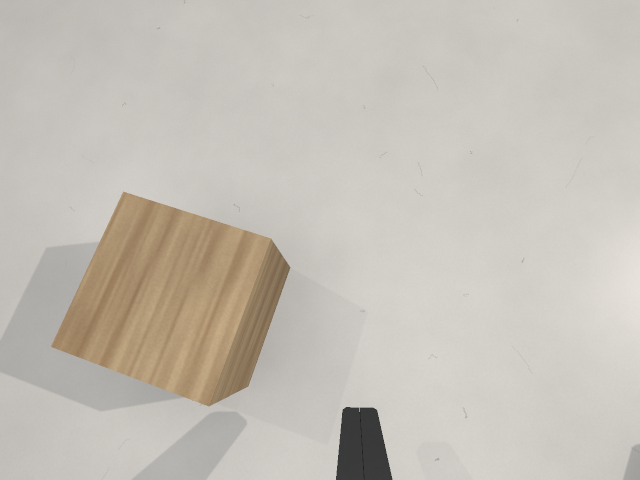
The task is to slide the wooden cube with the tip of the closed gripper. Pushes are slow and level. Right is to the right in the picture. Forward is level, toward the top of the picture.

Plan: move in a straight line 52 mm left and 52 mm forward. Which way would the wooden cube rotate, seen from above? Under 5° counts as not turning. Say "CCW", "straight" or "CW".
CCW

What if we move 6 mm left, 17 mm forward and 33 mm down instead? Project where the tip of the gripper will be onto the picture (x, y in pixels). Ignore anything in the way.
(339, 351)

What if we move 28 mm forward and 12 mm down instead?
(355, 323)

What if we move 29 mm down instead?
(355, 399)
